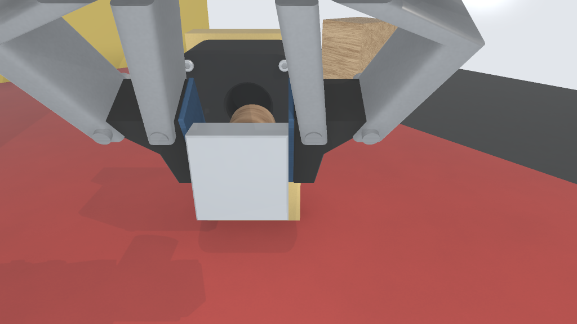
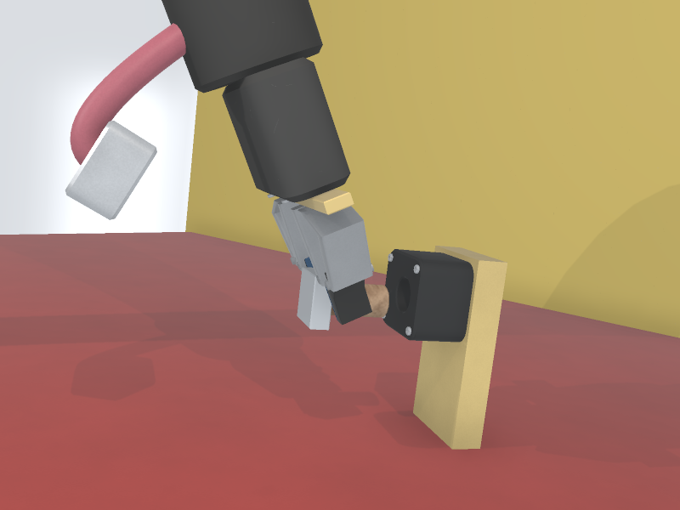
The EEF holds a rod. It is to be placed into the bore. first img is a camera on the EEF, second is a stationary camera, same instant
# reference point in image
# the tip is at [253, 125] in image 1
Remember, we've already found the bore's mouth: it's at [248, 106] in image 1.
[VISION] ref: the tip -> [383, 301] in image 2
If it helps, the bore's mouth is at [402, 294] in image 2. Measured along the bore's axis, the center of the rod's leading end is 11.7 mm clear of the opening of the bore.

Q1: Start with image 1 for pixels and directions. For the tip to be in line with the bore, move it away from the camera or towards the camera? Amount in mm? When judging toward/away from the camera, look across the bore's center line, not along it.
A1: Towards, 3 mm
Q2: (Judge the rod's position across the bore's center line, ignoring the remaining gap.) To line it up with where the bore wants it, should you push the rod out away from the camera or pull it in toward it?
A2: Pull in
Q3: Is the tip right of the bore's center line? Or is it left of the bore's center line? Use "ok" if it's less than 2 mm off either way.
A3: Right
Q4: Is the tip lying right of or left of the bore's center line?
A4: Right
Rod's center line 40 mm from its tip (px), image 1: [241, 175]
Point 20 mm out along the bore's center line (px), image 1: [242, 124]
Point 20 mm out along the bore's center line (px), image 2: [368, 292]
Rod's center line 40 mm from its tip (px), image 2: [312, 297]
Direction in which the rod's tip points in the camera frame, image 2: [0.95, 0.07, 0.31]
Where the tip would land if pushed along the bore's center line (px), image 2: [403, 302]
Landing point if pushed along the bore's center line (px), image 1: [255, 115]
